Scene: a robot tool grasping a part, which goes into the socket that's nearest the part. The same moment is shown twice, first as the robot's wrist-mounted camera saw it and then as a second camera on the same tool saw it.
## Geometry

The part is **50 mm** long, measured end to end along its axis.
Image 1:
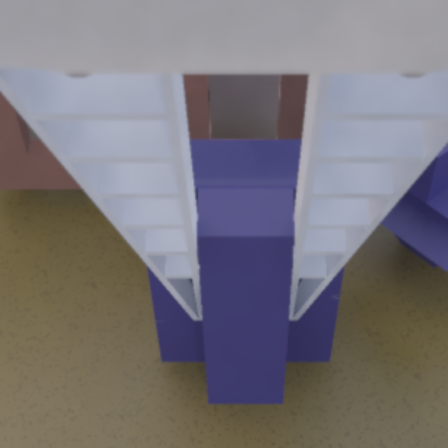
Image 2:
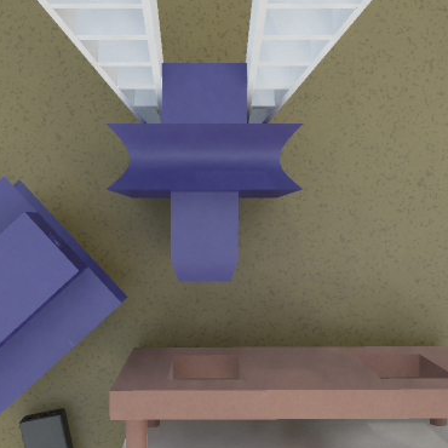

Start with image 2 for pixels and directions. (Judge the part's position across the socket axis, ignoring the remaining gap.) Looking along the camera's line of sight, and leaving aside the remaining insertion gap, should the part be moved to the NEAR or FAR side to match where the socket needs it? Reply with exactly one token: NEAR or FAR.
NEAR
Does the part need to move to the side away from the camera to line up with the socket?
No
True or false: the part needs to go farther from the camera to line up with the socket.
False
